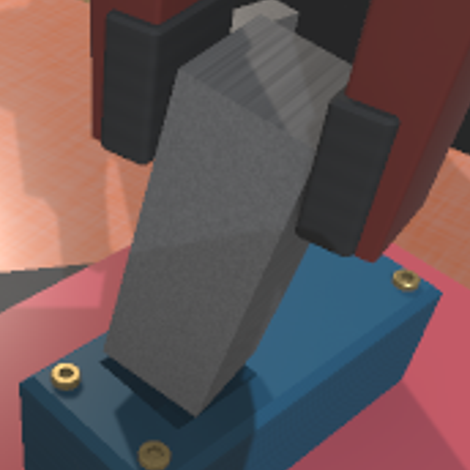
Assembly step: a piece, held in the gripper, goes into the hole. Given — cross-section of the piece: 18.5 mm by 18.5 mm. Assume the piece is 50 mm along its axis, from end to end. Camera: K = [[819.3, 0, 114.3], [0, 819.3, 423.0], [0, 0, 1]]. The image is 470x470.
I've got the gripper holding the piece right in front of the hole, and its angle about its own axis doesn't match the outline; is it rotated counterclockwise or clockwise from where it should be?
It's rotated 12° counterclockwise from where it should be.

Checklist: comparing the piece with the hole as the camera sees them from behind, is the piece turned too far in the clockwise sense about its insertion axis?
No

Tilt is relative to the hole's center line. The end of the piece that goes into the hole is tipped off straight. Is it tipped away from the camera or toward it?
away

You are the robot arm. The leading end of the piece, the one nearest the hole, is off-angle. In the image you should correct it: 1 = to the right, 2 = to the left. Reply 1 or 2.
1

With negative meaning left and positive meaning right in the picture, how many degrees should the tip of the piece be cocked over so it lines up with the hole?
8°

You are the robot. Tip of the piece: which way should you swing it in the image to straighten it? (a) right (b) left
a
